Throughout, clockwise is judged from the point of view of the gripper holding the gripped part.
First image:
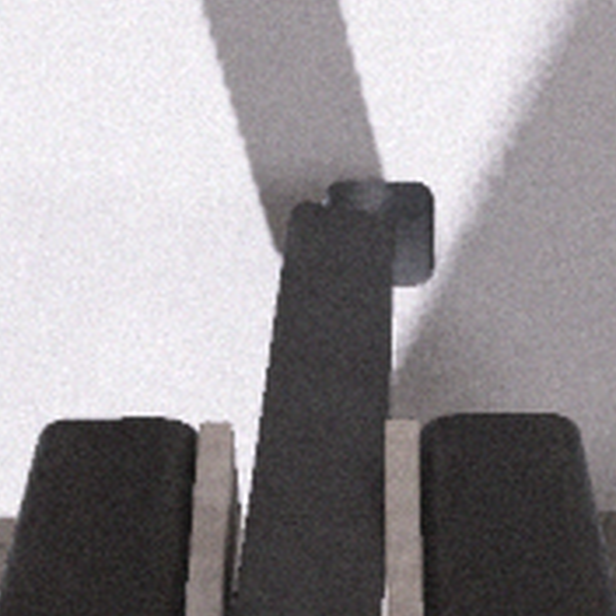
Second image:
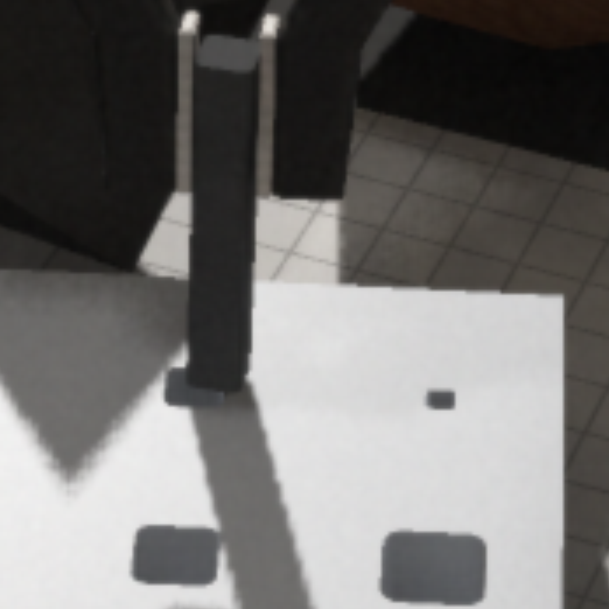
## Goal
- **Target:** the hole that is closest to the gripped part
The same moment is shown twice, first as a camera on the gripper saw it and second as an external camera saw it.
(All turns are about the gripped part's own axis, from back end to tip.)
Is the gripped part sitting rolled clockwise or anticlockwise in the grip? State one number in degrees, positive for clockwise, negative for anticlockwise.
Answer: +10
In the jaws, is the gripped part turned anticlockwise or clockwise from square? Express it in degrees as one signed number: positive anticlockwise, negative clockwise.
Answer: -10
